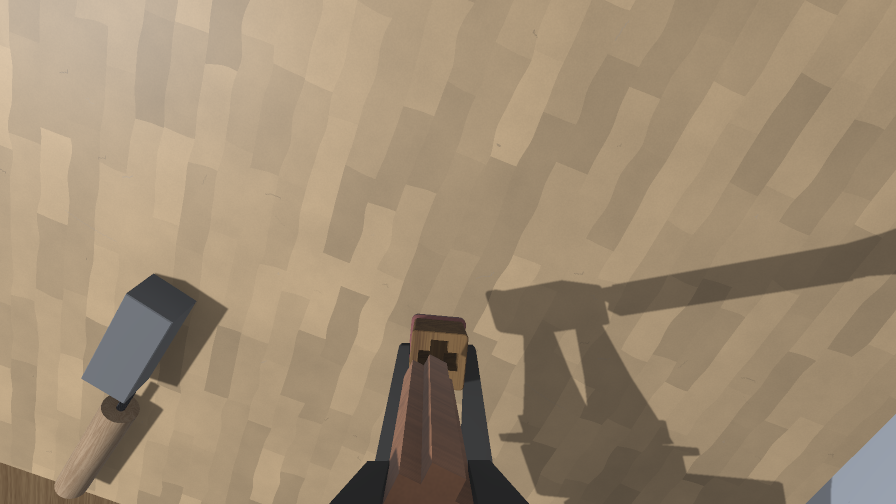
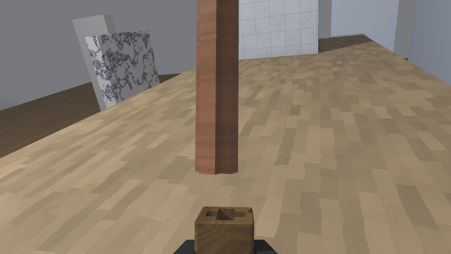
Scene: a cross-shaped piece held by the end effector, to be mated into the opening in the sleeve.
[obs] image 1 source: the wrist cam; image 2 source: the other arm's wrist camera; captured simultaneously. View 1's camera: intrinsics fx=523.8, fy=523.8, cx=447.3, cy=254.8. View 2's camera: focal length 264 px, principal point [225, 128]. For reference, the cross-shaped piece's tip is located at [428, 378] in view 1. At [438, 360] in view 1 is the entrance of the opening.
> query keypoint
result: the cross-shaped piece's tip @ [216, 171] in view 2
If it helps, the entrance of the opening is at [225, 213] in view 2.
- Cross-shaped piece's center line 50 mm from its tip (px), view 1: [428, 420]
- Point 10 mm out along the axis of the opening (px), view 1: [438, 366]
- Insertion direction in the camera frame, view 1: [-0.03, -0.02, 1.00]
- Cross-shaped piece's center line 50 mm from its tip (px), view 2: [217, 59]
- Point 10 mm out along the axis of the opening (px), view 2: [225, 191]
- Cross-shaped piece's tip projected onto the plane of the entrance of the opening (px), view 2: [216, 215]
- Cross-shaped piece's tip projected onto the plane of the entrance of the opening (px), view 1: [428, 366]
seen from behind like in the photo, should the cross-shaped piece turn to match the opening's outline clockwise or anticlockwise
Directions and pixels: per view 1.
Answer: anticlockwise
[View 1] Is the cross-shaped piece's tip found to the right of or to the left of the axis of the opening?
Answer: Left
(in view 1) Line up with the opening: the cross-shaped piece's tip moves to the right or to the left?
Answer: Right
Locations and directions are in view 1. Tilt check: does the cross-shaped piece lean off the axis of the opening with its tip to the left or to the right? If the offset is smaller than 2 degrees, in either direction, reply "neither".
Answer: neither
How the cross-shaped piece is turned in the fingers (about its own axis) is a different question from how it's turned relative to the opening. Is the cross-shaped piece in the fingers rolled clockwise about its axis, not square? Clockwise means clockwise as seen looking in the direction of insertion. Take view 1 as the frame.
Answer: Yes
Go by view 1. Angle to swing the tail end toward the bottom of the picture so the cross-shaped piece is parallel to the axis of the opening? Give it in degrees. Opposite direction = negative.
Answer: 0
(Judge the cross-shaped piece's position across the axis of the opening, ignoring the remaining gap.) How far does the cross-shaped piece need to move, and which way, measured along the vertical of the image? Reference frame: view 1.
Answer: 2.6 mm toward the top
